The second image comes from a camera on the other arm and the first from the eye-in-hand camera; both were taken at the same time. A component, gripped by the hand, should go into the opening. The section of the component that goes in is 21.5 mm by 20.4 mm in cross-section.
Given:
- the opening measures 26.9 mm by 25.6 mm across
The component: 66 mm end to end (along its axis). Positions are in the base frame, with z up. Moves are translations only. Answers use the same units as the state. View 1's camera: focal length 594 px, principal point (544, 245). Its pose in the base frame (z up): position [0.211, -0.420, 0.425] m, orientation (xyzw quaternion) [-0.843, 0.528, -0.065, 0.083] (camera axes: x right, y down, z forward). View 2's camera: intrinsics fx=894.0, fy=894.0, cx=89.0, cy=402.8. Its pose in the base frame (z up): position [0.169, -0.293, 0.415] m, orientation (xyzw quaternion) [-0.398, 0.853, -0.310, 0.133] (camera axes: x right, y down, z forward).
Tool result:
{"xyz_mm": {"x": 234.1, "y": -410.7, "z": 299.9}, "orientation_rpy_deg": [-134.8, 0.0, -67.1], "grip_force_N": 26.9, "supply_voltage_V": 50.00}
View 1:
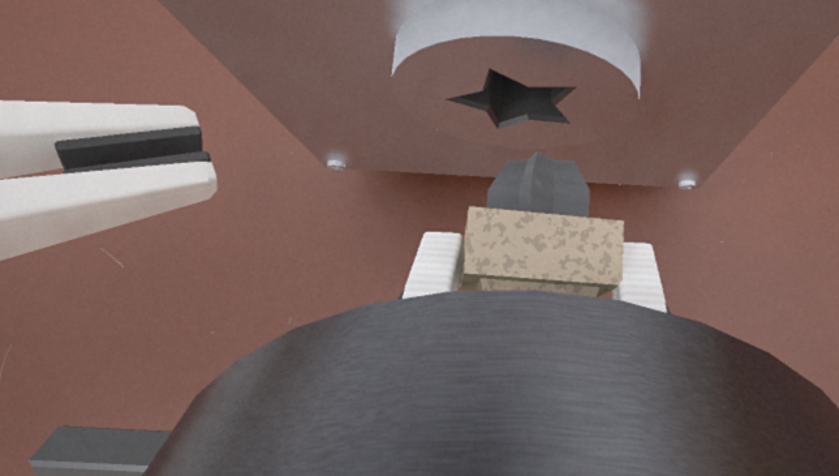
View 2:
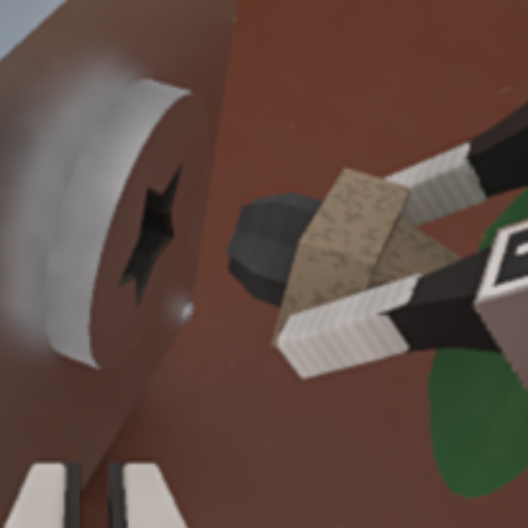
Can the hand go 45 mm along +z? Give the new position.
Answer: {"x": 234.1, "y": -410.7, "z": 344.9}

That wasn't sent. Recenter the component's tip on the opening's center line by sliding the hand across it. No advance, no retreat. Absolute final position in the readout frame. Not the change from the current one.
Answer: {"x": 231.5, "y": -404.6, "z": 297.8}
